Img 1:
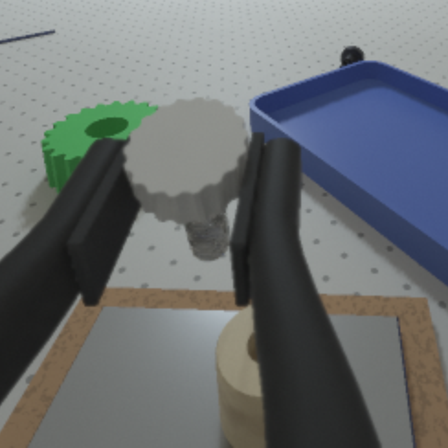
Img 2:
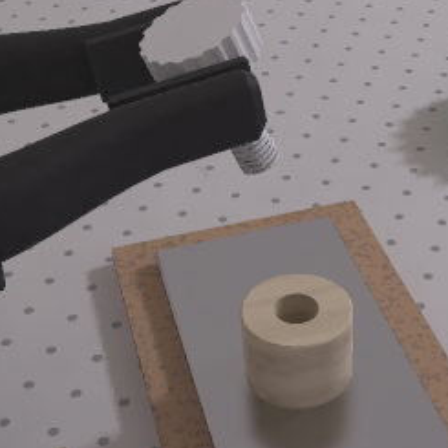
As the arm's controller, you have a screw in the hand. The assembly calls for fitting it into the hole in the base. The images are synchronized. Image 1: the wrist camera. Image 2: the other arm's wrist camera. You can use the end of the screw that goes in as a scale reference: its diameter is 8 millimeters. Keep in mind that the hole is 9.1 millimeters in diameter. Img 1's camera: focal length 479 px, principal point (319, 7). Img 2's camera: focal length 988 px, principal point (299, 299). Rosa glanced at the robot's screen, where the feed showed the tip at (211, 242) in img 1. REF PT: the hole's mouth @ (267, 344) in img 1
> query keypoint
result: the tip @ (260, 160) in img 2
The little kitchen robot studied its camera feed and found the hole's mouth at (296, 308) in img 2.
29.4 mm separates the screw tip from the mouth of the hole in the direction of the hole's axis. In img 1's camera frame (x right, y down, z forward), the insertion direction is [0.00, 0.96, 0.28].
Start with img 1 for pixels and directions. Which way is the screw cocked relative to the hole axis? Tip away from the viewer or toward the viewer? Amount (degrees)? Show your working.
If it were straight, the screw would be seen about 49° from end-on
It's seen about 30° from end-on
Its top leans 49 - 30 = 19° toward the viewer, so its tip points away from the viewer
Final answer: away, 19 degrees
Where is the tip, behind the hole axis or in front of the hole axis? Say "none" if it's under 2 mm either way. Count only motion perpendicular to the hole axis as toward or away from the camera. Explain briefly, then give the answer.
Img 1: tip at (211, 242), hole at (267, 344)
Img 2: tip at (260, 160), hole at (296, 308)
Let g be the gap along the axis, d the offset away from img 1's camera, and s the offset to the right in img 1
s ≈ -10.3 mm
In img 1 it looks 17.5 mm out along the axis: 0.63 g + 0.77 d + 0.05 s = 17.5
In img 2 it looks -5.7 mm across the axis (right is positive): 0.87 d + 0.49 s = -5.7
Solving: g = 29.5 mm, d = -0.8 mm
Final answer: none
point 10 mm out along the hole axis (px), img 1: (266, 307)
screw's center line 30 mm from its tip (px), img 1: (187, 143)
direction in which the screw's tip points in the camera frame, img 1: [-0.01, 0.81, 0.58]
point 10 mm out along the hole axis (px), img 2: (294, 269)
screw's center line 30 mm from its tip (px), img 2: (192, 28)
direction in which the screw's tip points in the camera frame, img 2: [0.34, 0.63, 0.70]
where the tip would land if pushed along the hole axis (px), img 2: (267, 281)
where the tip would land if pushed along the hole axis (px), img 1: (219, 356)
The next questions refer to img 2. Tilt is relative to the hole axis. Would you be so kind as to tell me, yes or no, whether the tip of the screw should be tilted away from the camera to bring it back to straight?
No
